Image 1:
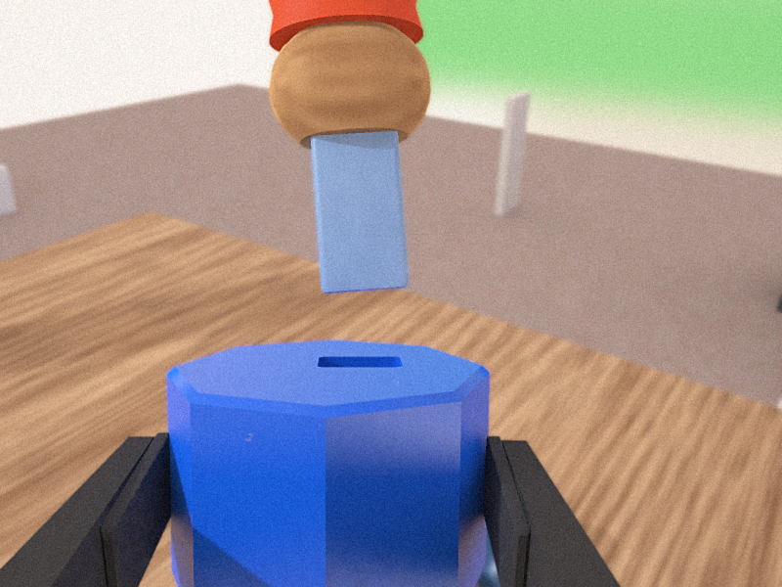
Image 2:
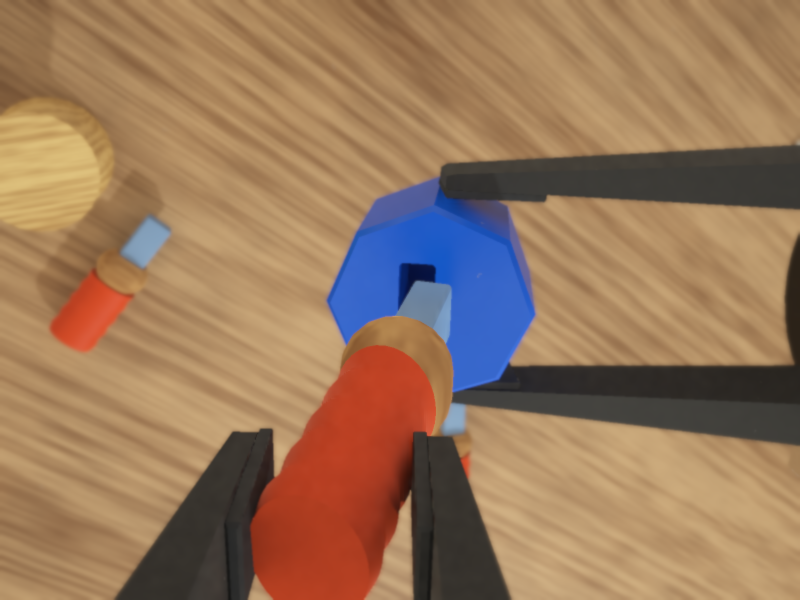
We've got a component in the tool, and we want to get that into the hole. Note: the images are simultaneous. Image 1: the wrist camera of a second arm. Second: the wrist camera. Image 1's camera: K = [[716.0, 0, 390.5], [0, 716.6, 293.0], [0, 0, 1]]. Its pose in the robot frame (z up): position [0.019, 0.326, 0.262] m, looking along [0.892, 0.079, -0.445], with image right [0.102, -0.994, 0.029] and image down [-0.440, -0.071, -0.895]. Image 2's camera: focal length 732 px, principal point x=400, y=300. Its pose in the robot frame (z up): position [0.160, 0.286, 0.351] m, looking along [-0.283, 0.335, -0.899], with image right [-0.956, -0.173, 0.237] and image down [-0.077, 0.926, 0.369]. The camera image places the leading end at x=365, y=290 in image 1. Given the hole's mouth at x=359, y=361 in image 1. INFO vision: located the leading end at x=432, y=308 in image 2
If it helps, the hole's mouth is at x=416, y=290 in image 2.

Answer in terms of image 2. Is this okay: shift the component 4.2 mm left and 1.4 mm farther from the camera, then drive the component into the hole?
Not yet. Tilt the component's back end 7 degrees right and 6 degrees closer to the camera, pivoting on its leading end. Then make that move, and push it straight in.
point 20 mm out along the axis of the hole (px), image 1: x=360, y=229
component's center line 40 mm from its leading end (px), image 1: x=345, y=15
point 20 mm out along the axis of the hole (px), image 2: x=406, y=326
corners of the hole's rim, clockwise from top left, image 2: x=399, y=262, x=436, y=264, x=433, y=317, x=397, y=315
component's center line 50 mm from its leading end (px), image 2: x=359, y=456
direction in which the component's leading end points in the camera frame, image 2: [0.25, -0.43, 0.87]
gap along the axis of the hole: 11.3 mm
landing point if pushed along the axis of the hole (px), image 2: x=436, y=288
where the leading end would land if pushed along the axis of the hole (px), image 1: x=364, y=367

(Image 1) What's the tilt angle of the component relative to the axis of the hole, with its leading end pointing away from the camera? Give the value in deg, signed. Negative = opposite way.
-8
